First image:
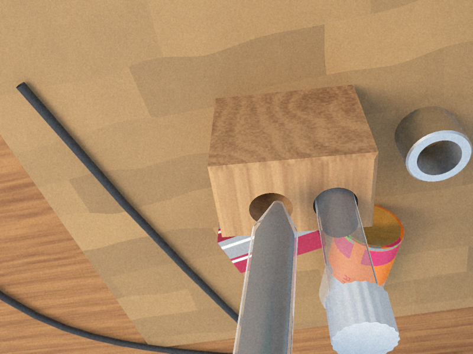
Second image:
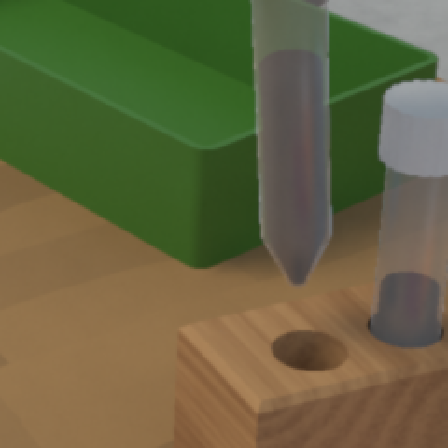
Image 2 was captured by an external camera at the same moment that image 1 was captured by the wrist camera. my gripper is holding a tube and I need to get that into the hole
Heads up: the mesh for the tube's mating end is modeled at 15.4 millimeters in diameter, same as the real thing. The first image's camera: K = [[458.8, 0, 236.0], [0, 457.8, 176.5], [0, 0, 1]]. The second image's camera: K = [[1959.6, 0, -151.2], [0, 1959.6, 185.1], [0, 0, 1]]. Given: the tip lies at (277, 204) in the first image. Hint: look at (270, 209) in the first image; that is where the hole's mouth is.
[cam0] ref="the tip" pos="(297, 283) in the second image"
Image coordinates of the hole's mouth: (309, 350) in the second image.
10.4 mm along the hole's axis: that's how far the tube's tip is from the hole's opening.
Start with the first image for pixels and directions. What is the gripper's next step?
Swing the tube's rear end 7° to the right and 3° nearer to the camera, pivoting on its tip. Move the tube 3 mm to the left and 12 mm further from the camera. Then slide it straight in.

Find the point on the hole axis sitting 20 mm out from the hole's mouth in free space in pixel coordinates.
(272, 247)

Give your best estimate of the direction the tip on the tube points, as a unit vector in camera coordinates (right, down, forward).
[0.14, -0.66, 0.74]

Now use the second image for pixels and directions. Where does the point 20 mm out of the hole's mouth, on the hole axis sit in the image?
(315, 274)

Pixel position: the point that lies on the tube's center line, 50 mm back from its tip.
(291, 96)

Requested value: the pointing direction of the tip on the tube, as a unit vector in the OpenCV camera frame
[0.15, 0.83, 0.53]

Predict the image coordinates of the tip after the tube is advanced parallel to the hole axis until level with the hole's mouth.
(294, 322)

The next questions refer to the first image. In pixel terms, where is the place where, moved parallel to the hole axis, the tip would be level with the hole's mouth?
(276, 185)

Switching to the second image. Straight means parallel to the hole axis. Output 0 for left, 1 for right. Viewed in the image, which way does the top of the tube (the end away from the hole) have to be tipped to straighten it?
1

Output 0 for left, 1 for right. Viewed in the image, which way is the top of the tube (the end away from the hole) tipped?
0
